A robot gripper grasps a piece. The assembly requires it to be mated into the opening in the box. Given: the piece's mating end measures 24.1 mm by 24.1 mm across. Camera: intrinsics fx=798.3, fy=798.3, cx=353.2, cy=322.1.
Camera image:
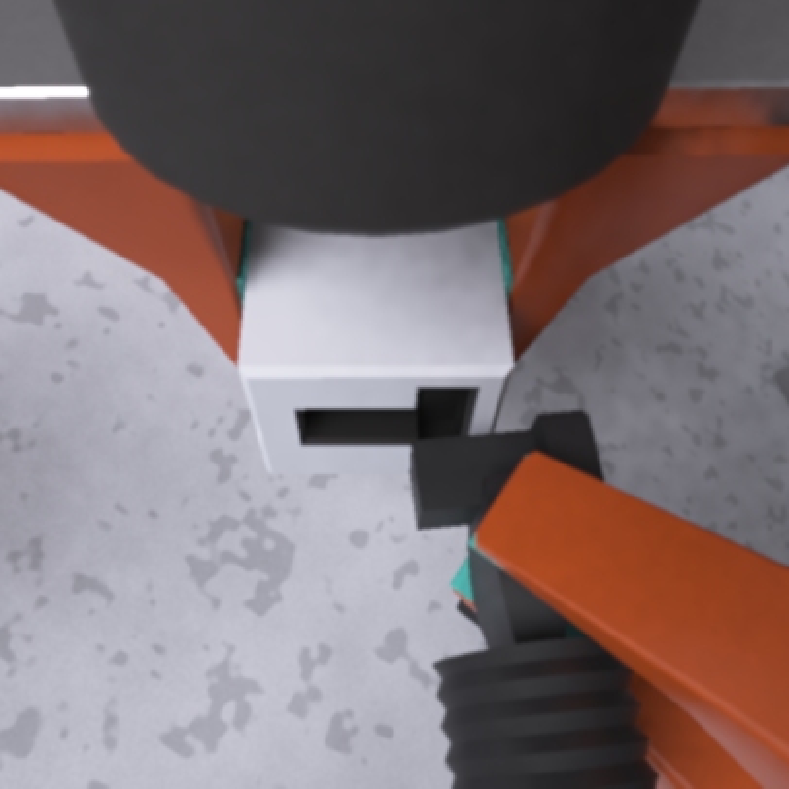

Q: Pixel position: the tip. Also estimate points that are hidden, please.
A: (489, 445)
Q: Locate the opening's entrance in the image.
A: (383, 428)
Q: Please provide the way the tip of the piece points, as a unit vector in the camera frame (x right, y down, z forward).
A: [-0.09, -0.88, 0.47]
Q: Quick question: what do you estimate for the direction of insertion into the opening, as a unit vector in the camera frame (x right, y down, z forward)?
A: [0.01, -0.84, 0.54]
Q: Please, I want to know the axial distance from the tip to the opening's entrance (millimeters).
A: 3
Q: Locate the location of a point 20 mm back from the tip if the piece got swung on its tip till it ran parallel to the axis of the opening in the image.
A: (501, 579)
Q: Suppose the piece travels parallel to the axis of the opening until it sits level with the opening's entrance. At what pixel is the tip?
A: (487, 429)
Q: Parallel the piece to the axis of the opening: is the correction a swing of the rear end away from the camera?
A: no
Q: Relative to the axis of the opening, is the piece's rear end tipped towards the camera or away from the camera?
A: away
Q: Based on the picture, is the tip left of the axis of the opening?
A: no
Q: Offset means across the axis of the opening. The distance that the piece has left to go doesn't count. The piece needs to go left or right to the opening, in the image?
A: Left
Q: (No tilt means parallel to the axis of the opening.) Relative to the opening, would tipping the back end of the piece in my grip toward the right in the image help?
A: No
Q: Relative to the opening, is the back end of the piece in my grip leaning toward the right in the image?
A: Yes
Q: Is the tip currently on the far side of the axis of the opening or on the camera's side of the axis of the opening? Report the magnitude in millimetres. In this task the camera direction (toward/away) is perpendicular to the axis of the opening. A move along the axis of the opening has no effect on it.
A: 2 mm to the far side
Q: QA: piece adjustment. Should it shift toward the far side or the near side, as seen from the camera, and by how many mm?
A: Near side, 2 mm
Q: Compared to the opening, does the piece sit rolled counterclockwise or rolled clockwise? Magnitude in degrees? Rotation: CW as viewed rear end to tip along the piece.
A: 0°
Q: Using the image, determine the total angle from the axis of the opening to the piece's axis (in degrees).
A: 8
